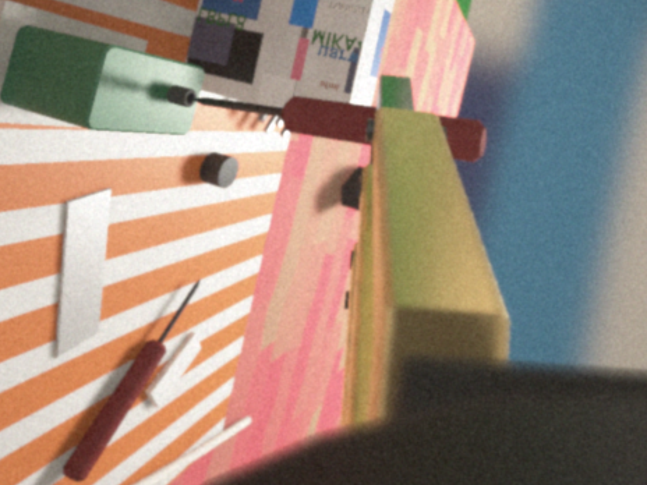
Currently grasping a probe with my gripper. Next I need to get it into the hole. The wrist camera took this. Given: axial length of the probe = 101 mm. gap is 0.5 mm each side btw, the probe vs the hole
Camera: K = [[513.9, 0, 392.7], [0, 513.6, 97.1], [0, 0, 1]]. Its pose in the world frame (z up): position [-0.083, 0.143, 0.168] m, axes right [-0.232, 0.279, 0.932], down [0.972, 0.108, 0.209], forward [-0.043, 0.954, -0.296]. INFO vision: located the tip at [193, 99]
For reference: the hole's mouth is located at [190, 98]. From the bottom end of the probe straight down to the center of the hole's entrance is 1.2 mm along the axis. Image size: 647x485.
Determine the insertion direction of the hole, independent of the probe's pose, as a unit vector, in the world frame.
[0.00, 0.00, -1.00]
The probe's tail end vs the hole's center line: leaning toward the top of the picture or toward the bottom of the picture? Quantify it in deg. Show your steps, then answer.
Tip at [193, 99]
50 mm back along its center line: [321, 118]
If it were straight, that would be at [321, 132]
The difference has a component of 13.5 px toward the top of the picture
At about 3.19 px/mm, that's 13.5 / 3.19 = 4.2 mm
Its tail end leans asin(4.2 / 50) = 5° that way, so its tip points toward the bottom of the picture
So: 5° up
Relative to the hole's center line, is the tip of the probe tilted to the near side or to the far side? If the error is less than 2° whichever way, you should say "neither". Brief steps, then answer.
Tip at [193, 99]
50 mm back along its center line: [321, 118]
If it were straight, that would be at [321, 132]
The difference has a component of 3.7 px to the near side
At about 1.31 px/mm, that's 3.7 / 1.31 = 2.8 mm
Its tail end leans asin(2.8 / 50) = 3° that way, so its tip points to the far side
So: far side
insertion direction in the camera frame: [-0.93, -0.21, 0.30]
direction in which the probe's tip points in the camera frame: [-0.93, -0.12, 0.34]
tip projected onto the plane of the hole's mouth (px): [190, 98]
